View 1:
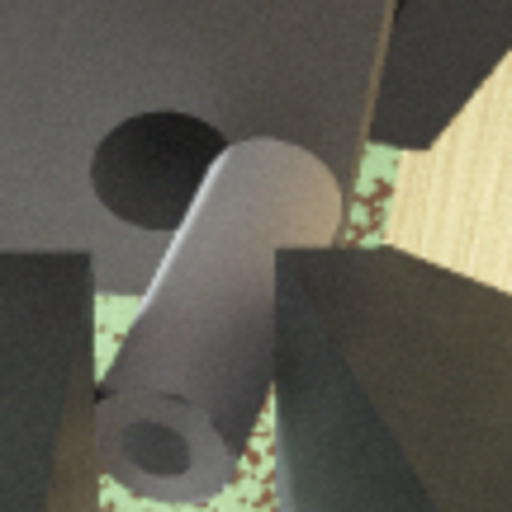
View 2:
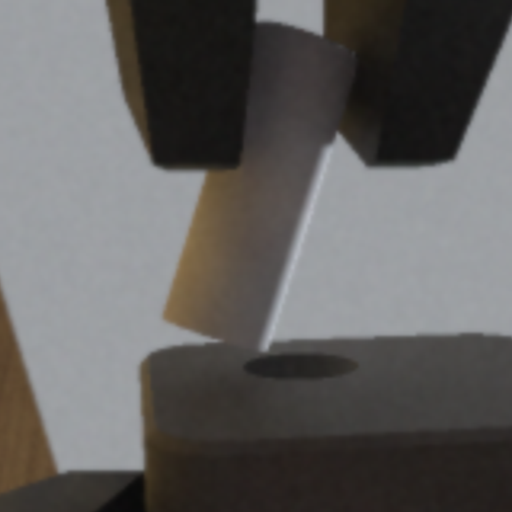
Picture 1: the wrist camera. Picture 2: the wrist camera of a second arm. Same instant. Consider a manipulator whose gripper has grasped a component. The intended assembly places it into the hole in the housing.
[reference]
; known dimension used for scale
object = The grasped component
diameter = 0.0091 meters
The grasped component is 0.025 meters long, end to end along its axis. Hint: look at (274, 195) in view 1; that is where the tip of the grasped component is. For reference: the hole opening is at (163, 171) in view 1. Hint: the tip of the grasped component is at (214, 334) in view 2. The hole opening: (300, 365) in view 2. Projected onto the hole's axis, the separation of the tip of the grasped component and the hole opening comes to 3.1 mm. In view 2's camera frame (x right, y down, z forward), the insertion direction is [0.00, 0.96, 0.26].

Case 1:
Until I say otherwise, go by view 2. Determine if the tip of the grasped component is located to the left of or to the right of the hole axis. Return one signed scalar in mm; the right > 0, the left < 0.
-7.1

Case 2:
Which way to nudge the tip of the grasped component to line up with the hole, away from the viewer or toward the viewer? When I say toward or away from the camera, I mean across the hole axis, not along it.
away

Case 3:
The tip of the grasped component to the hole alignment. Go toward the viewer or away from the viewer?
away

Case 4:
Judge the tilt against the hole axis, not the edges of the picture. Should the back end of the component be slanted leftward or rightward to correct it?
It should be slanted leftward.

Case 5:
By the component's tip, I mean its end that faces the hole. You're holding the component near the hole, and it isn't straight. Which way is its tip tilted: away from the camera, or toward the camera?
toward
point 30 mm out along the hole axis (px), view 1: (179, 478)
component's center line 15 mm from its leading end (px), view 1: (208, 339)
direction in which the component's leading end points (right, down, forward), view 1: [0.35, -0.55, 0.76]
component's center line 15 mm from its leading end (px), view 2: (269, 158)
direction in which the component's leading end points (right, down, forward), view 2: [-0.31, 0.94, 0.11]
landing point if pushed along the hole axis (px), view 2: (215, 371)
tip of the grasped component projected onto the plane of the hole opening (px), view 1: (271, 169)
